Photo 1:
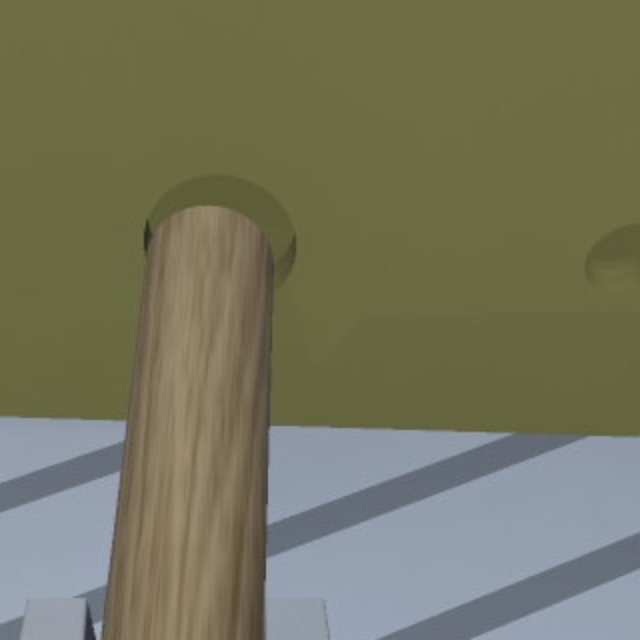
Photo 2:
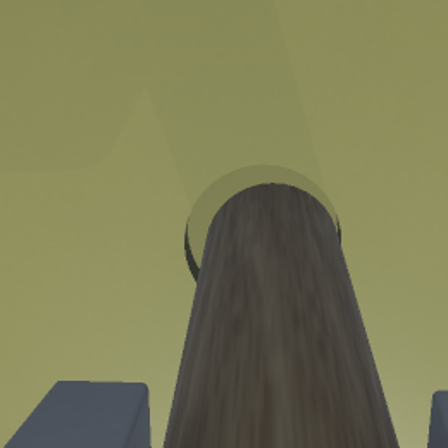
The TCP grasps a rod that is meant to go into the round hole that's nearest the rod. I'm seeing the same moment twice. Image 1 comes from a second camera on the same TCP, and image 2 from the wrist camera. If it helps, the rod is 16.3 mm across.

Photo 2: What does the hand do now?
It's lined up and straight, so slide it straight in.
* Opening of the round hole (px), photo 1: (219, 247)
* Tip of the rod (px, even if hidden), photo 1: (210, 254)
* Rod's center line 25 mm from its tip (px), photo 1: (200, 392)
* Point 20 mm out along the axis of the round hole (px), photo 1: (212, 355)
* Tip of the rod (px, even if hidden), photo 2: (271, 244)
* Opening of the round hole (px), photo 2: (262, 244)
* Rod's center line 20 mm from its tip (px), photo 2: (273, 299)
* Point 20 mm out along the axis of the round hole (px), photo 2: (263, 297)
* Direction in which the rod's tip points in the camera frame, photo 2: [0.05, -0.42, 0.90]
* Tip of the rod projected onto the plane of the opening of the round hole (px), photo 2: (271, 242)
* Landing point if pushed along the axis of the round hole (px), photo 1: (211, 248)

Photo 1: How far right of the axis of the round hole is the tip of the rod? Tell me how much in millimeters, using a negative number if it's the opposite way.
-1.1

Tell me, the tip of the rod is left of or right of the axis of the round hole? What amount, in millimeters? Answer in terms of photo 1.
1.1 mm left
